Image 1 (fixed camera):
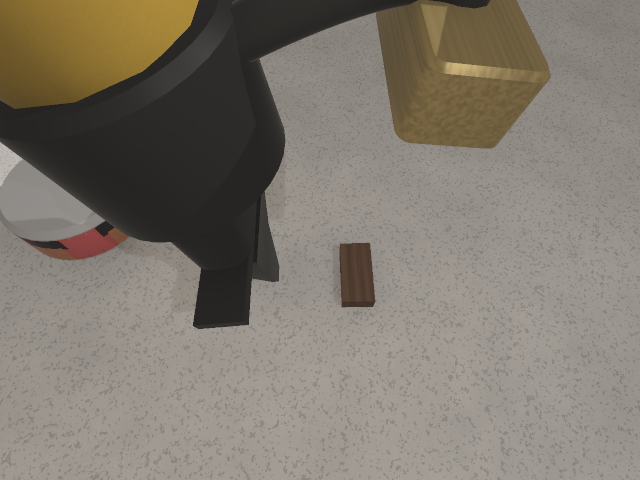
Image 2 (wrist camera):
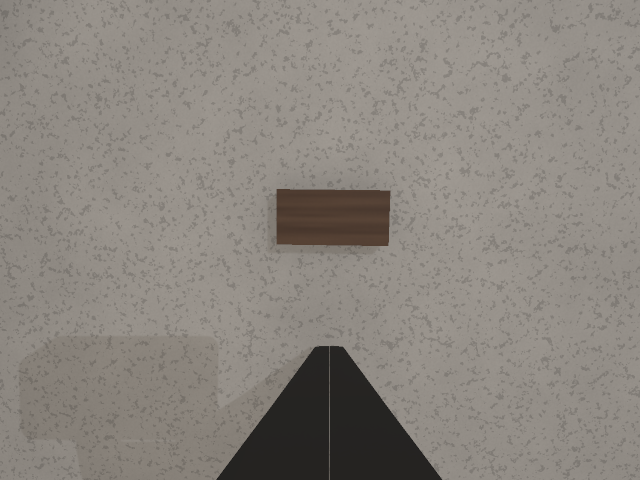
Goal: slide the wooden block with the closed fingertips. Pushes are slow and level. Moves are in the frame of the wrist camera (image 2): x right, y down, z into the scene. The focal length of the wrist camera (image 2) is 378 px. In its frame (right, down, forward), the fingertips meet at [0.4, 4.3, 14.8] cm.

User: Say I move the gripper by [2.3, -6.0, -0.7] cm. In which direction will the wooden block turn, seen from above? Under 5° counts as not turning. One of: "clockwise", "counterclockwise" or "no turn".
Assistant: counterclockwise
